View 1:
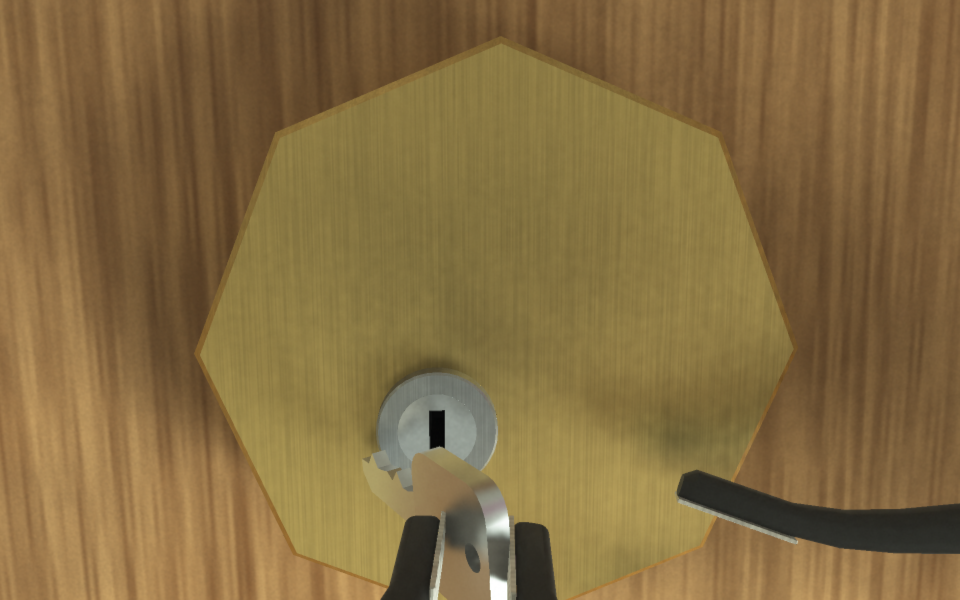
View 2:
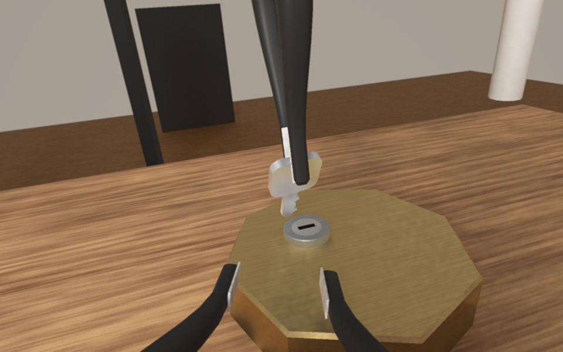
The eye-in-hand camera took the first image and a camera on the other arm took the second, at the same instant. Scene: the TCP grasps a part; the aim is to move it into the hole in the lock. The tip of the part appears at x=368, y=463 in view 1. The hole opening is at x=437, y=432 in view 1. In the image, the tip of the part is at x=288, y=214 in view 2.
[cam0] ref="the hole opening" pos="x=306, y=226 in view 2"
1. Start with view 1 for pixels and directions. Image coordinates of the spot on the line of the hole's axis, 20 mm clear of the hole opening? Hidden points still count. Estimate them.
x=435, y=476

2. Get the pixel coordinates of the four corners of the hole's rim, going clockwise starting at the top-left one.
x=428, y=410, x=444, y=410, x=445, y=454, x=429, y=454

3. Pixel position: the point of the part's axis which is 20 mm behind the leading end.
x=422, y=505

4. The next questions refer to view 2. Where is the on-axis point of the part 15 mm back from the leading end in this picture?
x=290, y=197

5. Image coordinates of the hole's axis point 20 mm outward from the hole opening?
x=304, y=187

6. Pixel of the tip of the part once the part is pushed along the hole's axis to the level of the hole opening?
x=288, y=216

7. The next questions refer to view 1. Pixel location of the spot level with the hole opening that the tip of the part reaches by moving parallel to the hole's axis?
x=369, y=461

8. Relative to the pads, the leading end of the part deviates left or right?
left

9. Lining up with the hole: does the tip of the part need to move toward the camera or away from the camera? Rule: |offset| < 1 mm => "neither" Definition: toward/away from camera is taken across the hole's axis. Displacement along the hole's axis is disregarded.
toward

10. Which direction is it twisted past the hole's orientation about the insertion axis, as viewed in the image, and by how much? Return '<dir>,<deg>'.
counterclockwise,4.6

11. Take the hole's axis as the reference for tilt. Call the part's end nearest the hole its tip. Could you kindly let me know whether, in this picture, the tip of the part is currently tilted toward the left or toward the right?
The tip is tilted toward the left.

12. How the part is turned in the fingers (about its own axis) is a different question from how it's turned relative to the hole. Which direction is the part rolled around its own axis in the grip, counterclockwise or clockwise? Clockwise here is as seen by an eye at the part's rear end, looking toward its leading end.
counterclockwise
